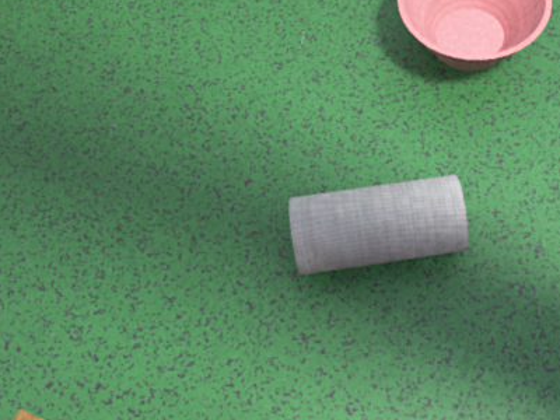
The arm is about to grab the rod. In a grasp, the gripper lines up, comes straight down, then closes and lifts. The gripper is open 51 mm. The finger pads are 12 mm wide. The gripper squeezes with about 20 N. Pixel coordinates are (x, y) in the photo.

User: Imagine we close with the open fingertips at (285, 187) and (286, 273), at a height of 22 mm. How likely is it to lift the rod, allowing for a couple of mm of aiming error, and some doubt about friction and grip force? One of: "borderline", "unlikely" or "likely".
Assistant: borderline
